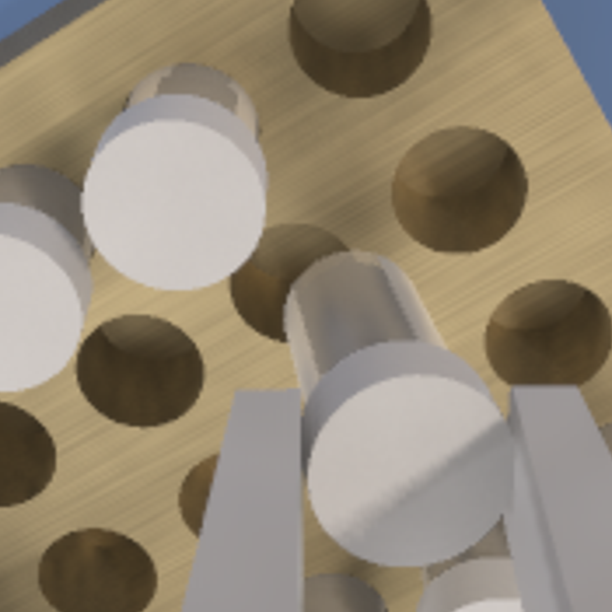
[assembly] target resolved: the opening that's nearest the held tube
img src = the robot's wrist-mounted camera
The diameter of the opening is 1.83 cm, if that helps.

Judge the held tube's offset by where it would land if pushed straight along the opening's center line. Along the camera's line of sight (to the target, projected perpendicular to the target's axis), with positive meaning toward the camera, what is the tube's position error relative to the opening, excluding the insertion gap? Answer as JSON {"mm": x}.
{"mm": 2}

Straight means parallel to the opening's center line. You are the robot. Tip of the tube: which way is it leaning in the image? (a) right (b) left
b

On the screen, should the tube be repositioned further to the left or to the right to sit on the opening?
It should be repositioned further to the left.

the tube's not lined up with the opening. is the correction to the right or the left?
to the left

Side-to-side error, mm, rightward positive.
7 mm

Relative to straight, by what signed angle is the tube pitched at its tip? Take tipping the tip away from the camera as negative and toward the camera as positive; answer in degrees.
-6°

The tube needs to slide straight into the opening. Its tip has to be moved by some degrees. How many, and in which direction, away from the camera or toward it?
6 degrees, toward the camera.

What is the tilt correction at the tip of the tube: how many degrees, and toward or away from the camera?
6° toward the camera
